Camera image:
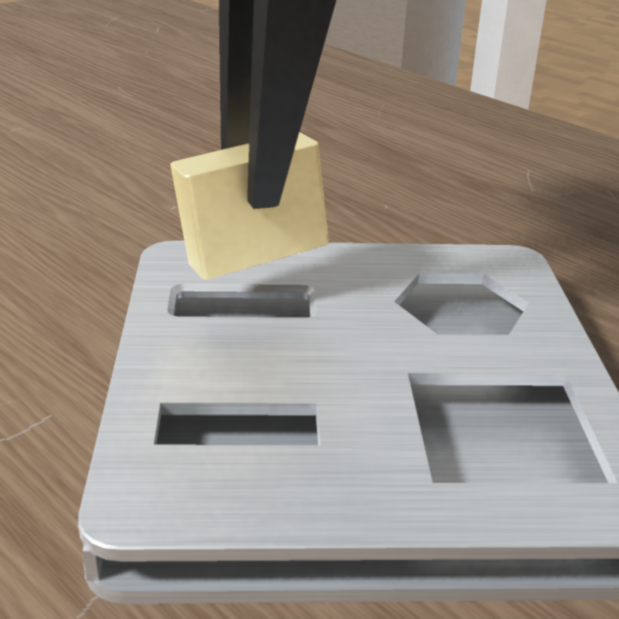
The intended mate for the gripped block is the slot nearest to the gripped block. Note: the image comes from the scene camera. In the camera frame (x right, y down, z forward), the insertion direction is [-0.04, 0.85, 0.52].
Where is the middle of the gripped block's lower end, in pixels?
[259, 253]
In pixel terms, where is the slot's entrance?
[242, 300]
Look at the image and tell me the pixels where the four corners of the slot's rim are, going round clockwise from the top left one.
[176, 286], [309, 287], [311, 314], [172, 313]
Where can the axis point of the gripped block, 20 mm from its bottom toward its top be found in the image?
[251, 198]
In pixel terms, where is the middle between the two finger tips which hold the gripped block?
[248, 189]
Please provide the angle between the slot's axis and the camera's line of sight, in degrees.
59.0
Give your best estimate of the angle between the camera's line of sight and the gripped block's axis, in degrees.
66.1
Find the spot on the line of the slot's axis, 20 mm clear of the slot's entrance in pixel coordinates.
[242, 249]
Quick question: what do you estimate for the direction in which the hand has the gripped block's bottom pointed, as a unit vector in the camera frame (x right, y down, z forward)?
[0.11, 0.88, 0.47]
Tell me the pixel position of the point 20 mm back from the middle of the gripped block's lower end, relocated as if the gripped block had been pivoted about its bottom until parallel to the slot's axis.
[259, 200]
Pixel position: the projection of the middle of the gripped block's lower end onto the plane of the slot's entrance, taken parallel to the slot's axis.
[258, 300]
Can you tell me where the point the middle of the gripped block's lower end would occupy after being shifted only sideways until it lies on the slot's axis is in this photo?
[242, 253]
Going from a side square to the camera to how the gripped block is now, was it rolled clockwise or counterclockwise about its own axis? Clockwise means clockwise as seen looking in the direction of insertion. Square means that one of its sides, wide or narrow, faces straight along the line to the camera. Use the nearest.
Counterclockwise
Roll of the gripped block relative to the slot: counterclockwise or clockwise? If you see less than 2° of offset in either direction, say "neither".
Counterclockwise
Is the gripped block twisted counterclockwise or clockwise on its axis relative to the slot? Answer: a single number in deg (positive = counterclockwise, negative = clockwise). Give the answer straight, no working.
22.4
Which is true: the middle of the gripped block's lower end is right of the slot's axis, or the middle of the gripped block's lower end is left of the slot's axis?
Right
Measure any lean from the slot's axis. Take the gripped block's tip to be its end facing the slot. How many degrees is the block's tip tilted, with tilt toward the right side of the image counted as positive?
8.0°
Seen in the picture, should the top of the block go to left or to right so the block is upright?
right
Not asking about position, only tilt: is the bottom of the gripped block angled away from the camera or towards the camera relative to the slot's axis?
Towards
